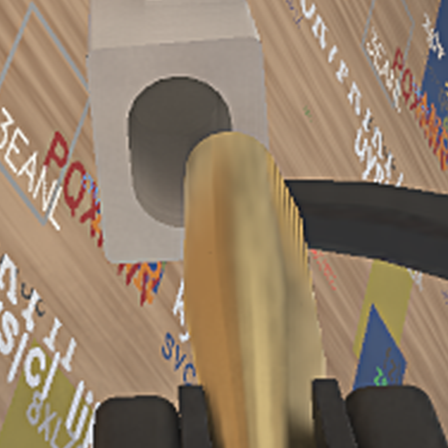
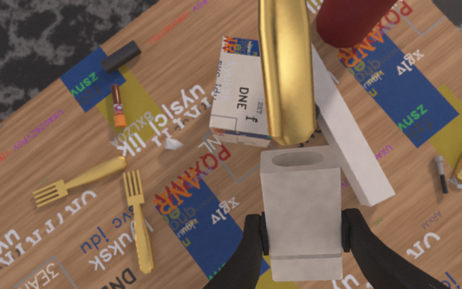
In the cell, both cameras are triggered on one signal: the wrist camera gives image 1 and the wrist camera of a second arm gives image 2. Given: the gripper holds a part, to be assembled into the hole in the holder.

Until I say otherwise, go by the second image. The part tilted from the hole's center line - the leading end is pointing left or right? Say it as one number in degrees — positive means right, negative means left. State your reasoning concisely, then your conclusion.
Leading end at [293, 141]
30 mm back along its center line: [285, 52]
If it were straight, that would be at [286, 52]
The difference has a component of 0.5 px left
At about 3.22 px/mm, that's 0.5 / 3.22 = 0.2 mm
Its rear end leans asin(0.2 / 30) = 0° that way
Final answer: 0
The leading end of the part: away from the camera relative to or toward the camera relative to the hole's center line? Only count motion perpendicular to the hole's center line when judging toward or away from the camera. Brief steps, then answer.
The second image: leading end at [293, 141], hole at [297, 158]
The first image: leading end at [242, 188], hole at [181, 153]
Let g be the gap along the axis, d the offset away from the second image's camera, and s the offset to the right in the second image
s ≈ -1.1 mm
In the second image it looks 6.1 mm out along the axis: 0.91 g + 0.41 d = 6.1
In the first image it looks 6.3 mm across the axis (right is positive): -1.0 d + 0.09 s = 6.3
Solving: g = 9.6 mm, d = -6.4 mm
Final answer: toward
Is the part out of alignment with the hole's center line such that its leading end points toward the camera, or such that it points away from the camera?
toward
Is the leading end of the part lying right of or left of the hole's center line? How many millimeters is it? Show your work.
Leading end at [293, 141], hole at [297, 158]
Gap along the axis ≈ 9.6 mm
Pushed straight in, it lands at [294, 166]
Its miss has a component of 2.9 px left
Scale that way ≈ 2.78 px/mm
Offset = 2.9 / 2.78 = 1.0 mm
Final answer: left, 1.0 mm
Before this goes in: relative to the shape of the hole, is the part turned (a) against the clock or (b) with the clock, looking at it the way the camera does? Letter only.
a
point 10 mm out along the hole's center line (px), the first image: [185, 181]
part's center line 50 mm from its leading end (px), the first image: [258, 398]
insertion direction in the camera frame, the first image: [0.15, -0.25, 0.96]
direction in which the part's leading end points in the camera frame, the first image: [0.20, -0.25, 0.95]
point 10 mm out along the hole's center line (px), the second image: [295, 133]
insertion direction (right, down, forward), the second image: [0.14, 0.93, 0.35]
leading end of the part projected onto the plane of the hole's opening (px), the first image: [236, 160]
